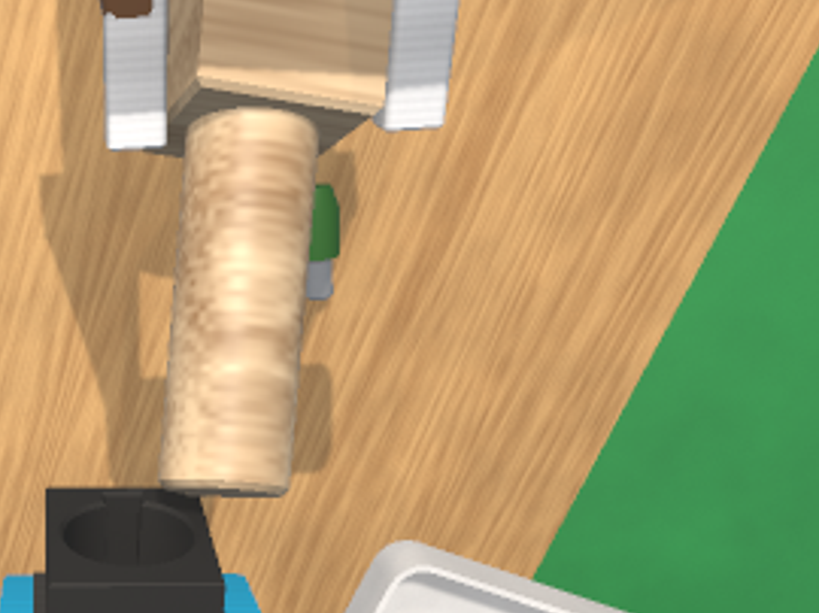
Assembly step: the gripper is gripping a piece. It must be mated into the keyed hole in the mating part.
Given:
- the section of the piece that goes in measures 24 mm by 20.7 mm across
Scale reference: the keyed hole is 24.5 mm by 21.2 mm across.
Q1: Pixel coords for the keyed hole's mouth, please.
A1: (128, 531)
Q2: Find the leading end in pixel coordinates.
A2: (222, 492)
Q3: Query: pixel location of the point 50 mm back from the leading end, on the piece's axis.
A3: (248, 176)
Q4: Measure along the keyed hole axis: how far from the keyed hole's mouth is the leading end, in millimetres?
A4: 6.4 mm
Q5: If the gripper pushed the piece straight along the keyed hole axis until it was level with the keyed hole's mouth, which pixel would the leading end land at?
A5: (218, 528)
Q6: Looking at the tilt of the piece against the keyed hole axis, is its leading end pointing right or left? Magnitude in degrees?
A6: Left, 0.4 degrees
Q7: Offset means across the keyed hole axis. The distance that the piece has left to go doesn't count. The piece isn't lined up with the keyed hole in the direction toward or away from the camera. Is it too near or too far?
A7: Too far
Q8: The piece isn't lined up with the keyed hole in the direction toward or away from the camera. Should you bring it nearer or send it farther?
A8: Nearer
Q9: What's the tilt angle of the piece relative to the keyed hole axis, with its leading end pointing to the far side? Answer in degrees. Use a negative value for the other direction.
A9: -30.5
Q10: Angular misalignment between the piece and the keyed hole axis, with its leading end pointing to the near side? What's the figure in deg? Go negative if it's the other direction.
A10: 30.5
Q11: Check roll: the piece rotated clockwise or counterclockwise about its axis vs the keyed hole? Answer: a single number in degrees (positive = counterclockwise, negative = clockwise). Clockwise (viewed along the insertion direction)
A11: 10.3
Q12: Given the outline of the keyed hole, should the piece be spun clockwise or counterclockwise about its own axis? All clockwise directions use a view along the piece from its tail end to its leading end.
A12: Clockwise
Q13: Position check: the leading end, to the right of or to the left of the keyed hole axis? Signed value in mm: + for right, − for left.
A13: 14.4
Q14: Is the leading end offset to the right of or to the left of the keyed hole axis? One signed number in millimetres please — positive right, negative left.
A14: 14.4
